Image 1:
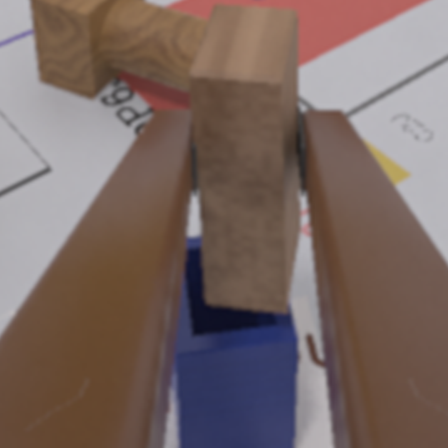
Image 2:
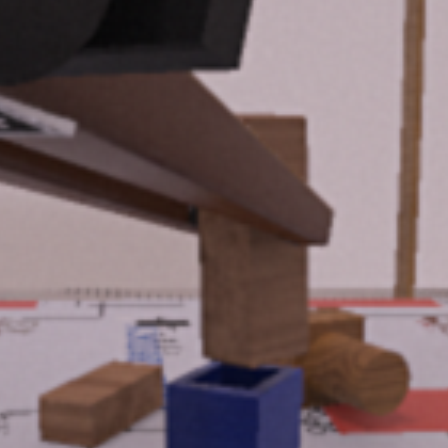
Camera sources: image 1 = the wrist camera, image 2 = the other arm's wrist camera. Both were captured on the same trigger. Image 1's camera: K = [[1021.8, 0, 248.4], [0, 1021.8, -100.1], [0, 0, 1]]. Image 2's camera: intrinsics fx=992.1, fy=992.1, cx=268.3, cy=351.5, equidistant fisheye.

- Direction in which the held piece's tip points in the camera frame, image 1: [0.03, 0.88, 0.48]
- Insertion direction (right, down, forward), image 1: [0.00, 0.88, 0.48]
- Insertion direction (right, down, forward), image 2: [-0.02, 0.97, 0.22]
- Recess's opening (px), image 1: x=227, y=285
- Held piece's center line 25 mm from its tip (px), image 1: x=251, y=166
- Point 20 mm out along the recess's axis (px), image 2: x=237, y=286

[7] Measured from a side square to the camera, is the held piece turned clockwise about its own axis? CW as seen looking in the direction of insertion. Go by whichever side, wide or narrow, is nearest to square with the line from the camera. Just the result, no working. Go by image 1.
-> Yes
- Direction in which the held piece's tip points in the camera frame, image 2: [0.01, 0.98, 0.21]
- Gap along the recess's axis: 5.1 mm

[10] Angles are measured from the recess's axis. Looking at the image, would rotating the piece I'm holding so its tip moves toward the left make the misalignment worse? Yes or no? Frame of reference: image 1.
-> No

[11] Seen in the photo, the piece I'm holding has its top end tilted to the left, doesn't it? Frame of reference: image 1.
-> Yes
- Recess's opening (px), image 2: x=235, y=375
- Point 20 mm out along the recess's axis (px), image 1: x=226, y=206

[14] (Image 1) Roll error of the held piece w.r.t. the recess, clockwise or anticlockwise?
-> Clockwise

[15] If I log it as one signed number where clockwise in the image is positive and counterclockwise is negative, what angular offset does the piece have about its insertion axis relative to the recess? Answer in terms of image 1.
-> 19°
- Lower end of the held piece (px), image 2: x=255, y=356
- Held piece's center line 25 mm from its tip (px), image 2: x=254, y=242
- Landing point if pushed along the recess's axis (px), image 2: x=255, y=379
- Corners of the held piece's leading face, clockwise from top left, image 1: x=230, y=228, x=296, y=235, x=282, y=312, x=212, y=303

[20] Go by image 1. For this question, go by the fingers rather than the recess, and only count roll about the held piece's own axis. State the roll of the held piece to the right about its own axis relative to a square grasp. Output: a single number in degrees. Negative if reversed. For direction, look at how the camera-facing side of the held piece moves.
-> -10
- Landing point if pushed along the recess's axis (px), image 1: x=255, y=287
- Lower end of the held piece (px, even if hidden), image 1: x=255, y=268

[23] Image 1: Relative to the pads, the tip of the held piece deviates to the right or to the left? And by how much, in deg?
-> Right, 2°
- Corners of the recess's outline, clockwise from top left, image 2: x=184, y=381, x=222, y=362, x=284, y=369, x=250, y=390

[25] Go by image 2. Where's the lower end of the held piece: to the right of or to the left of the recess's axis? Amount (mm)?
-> Right, 4.2 mm

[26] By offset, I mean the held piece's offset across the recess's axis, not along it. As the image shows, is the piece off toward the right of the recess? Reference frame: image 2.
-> Yes
